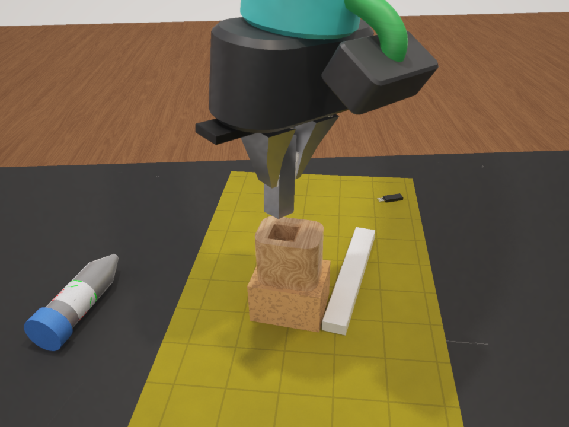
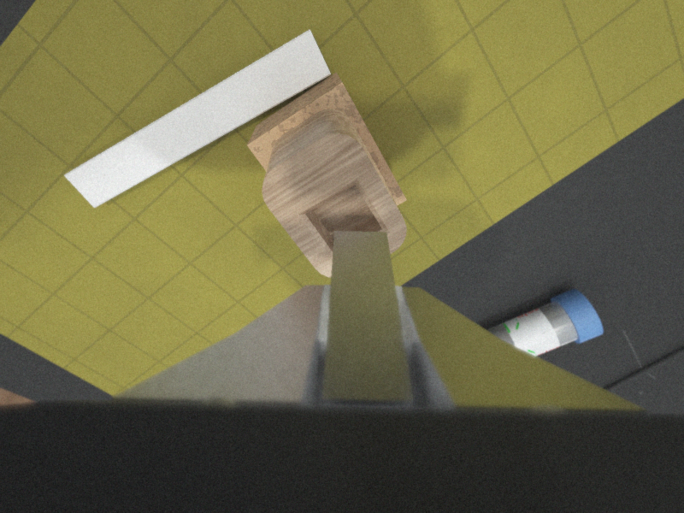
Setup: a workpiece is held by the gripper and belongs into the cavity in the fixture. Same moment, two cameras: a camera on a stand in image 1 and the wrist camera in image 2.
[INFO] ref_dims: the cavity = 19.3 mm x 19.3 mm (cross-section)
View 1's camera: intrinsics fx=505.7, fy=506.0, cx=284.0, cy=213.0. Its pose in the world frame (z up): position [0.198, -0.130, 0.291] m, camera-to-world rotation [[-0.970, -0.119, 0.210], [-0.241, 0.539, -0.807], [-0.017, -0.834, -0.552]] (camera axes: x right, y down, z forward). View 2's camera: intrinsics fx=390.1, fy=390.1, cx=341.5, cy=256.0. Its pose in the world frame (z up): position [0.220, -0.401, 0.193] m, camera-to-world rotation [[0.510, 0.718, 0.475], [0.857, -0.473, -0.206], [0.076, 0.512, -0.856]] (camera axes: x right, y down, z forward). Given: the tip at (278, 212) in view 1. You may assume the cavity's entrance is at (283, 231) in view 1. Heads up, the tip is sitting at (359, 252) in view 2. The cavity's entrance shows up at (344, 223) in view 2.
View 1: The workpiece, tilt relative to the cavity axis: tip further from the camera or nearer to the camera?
Nearer
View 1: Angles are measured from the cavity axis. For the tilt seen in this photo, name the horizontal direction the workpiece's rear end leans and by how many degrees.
Right, 2°
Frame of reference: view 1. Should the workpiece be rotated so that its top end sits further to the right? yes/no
no
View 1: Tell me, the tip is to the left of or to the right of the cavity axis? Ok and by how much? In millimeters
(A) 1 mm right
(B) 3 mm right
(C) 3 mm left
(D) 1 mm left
C
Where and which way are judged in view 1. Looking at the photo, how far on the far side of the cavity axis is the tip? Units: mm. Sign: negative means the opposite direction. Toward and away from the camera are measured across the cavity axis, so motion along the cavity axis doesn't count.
-1
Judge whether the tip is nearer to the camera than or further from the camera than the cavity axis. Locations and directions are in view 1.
Nearer
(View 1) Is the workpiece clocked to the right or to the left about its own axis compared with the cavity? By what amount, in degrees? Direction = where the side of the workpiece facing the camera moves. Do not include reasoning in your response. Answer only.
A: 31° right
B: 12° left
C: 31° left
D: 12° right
C
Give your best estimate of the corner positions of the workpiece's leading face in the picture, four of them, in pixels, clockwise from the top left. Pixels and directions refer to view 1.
(265, 212), (278, 206), (292, 213), (278, 219)
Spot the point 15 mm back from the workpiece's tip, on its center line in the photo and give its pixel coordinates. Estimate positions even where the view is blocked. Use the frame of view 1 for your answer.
(279, 193)
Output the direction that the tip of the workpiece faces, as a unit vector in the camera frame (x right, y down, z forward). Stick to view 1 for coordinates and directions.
[-0.02, 0.88, 0.47]
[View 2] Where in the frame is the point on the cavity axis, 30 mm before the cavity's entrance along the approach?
(354, 272)
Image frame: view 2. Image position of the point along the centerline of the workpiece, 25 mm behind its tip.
(361, 305)
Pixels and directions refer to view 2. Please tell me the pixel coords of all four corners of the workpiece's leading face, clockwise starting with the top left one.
(337, 232), (383, 232), (380, 271), (336, 270)
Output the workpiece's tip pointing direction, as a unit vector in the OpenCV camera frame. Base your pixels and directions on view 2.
[0.02, -0.54, 0.84]
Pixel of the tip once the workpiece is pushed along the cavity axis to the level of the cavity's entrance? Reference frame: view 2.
(353, 226)
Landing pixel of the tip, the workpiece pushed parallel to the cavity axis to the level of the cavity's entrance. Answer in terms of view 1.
(279, 232)
